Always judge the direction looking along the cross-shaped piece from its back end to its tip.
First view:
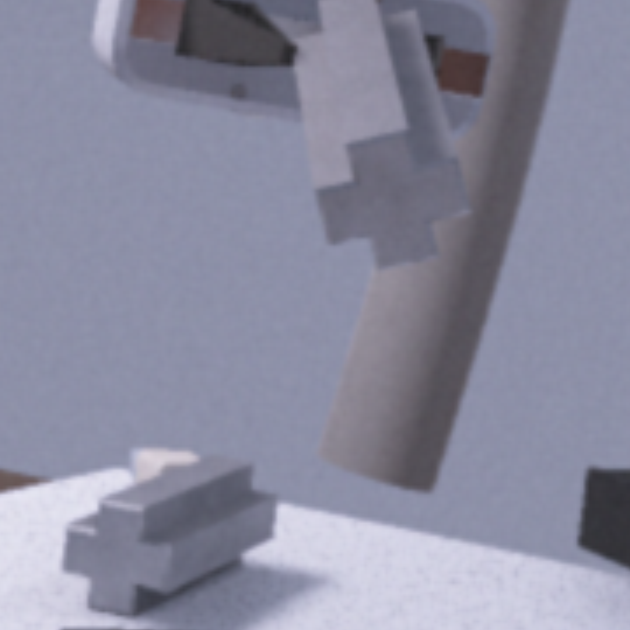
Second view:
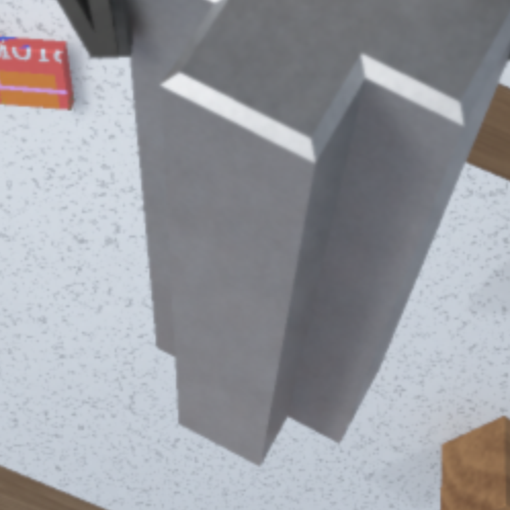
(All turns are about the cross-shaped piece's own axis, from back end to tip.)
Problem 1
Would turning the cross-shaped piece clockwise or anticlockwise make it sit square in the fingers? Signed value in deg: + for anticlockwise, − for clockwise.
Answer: 27
